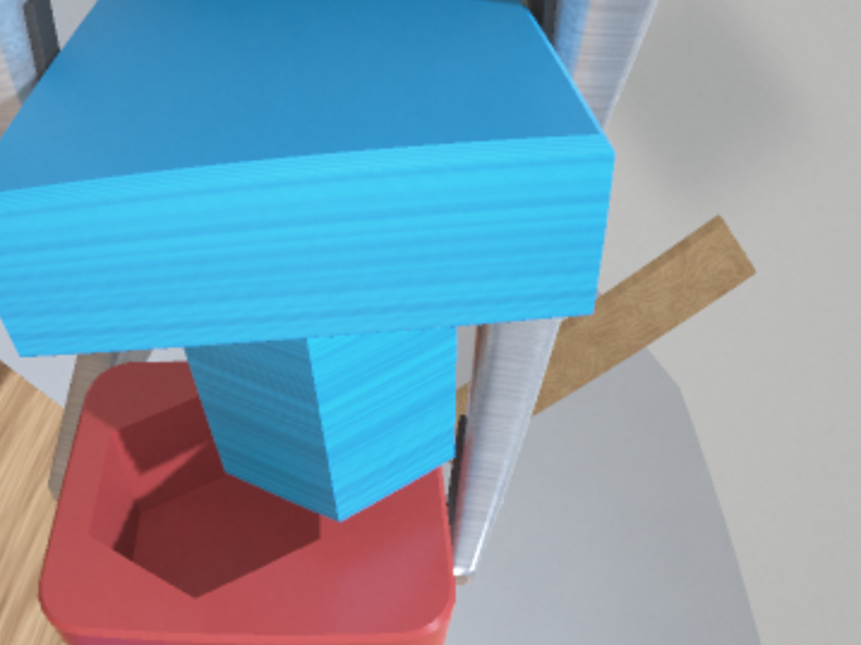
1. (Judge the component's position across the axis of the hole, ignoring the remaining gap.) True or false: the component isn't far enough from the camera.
False
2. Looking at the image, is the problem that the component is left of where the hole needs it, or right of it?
It's right of it.
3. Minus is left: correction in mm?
-20 mm
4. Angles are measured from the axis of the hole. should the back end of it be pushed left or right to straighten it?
right
